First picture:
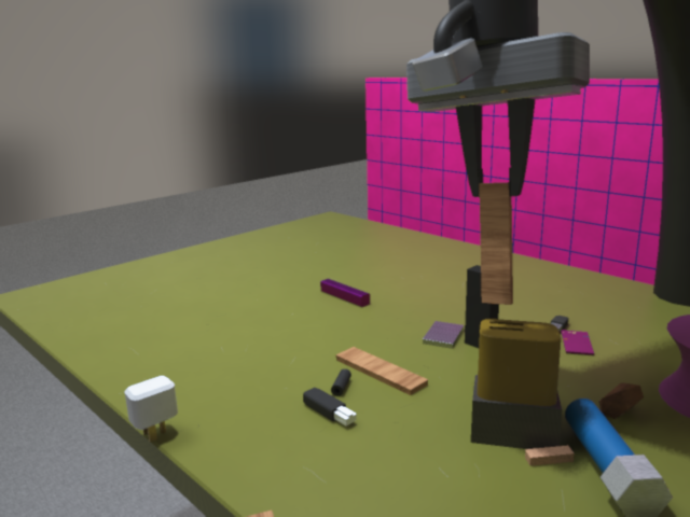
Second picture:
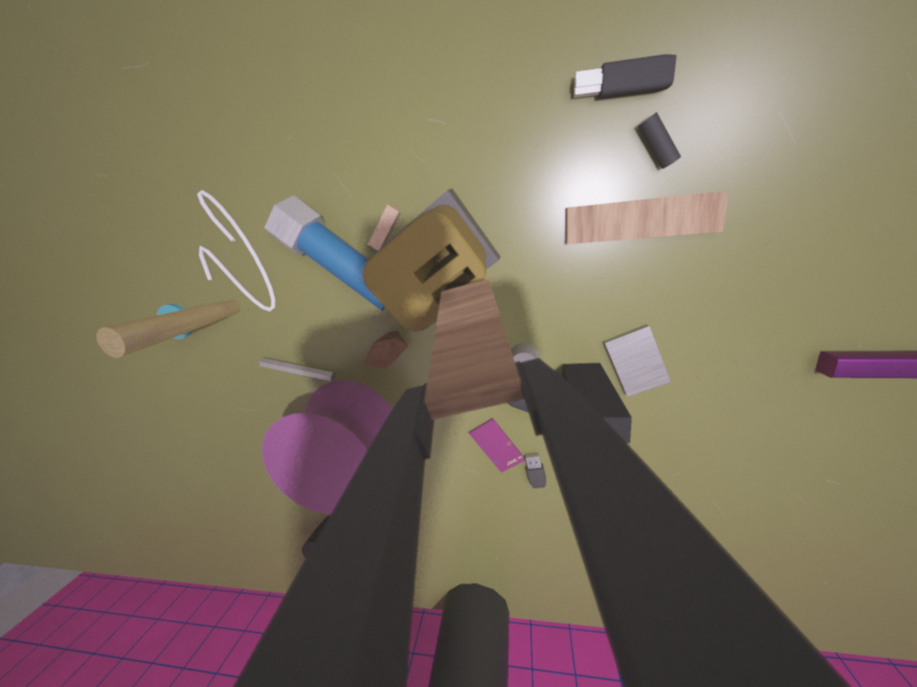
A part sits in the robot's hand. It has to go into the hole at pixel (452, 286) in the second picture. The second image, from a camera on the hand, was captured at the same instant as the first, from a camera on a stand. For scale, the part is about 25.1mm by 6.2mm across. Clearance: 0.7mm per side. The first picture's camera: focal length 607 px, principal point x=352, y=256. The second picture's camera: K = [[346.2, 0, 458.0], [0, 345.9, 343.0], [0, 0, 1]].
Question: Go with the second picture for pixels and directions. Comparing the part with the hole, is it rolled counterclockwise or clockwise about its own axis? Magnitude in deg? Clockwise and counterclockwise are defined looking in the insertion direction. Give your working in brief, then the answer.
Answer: Across its tip, its midline runs from x=443, y=297 to x=490, y=284
Matched to the hole, that would run from x=447, y=305 to x=485, y=275
So it's rolled about 23° clockwise
Answer: Clockwise, 23°

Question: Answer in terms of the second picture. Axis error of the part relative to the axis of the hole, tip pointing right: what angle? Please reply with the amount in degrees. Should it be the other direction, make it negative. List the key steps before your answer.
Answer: Tip at x=466, y=290
50 mm back along its center line: x=469, y=327
If it were straight, that would be at x=459, y=328
The difference has a component of 9.3 px right
At about 2.58 px/mm, that's 9.3 / 2.58 = 3.6 mm
Its tail end leans asin(3.6 / 50) = 4° that way, so its tip points left
Answer: -4

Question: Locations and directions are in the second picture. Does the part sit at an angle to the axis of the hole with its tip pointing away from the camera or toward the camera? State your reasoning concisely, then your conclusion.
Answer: If it were straight, the part would be seen about 17° from end-on
It's seen about 16° from end-on
Its tail end leans 17 - 16 = 1° toward the camera, so its tip points away from the camera
Answer: Away

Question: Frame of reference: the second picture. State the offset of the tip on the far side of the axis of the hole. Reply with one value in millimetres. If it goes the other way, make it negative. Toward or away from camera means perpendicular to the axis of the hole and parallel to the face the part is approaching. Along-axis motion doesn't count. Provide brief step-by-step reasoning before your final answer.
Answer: The second picture: tip at x=466, y=290, hole at x=452, y=286
The first picture: tip at x=497, y=303, hole at x=506, y=323
Let g be the gap along the axis, d the offset away from the second picture's camera, and s the offset to the right in the second picture
s ≈ 7.7 mm
In the second picture it looks 0.0 mm out along the axis: 0.29 g + 0.95 d - 0.06 s = 0.0
In the first picture it looks 15.9 mm out along the axis: 0.96 g + 0.17 d + 0.21 s = 15.9
Solving: g = 15.6 mm, d = -4.3 mm
Answer: -4.3
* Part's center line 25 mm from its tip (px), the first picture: x=496, y=273
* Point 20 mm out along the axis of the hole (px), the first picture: x=507, y=299
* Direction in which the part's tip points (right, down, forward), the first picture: [0.05, 0.99, 0.13]
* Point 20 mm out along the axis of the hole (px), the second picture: x=449, y=297
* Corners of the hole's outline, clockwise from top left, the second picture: x=430, y=294, x=467, y=266, x=475, y=277, x=439, y=304
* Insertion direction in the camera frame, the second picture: [0.08, -0.43, 0.90]
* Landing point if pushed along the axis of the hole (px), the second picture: x=468, y=282
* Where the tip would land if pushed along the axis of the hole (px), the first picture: x=496, y=321

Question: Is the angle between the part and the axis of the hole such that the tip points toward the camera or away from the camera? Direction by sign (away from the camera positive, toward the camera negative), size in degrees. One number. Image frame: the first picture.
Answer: -2
